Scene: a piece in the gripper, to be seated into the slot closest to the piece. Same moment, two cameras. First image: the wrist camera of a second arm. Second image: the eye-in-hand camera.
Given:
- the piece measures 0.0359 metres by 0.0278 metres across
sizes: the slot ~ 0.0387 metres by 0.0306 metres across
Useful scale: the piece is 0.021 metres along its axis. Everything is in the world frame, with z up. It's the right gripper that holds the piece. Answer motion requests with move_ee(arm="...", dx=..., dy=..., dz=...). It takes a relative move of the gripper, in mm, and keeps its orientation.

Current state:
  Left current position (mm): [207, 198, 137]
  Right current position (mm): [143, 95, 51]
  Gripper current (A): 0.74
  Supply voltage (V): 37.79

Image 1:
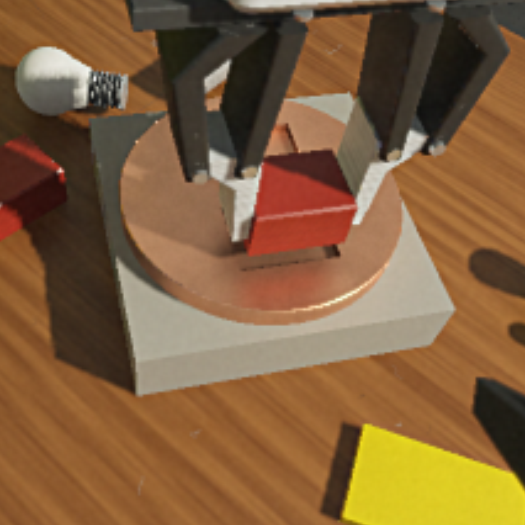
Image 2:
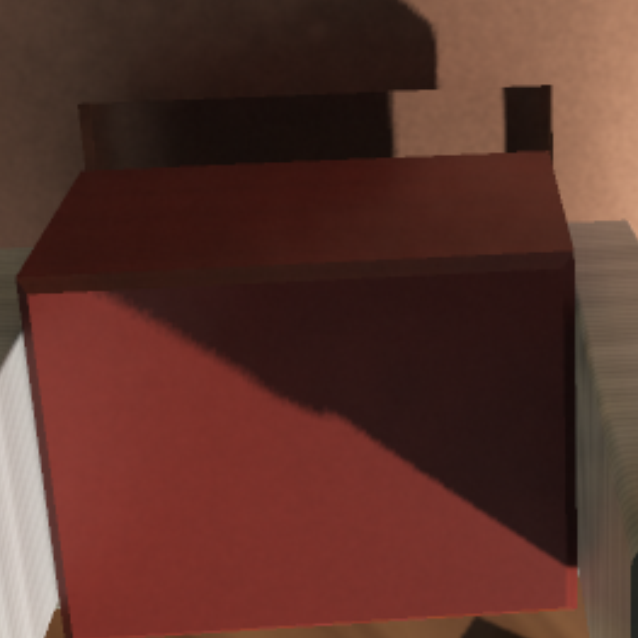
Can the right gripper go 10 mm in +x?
move_ee(arm="right", dx=10, dy=0, dz=0)
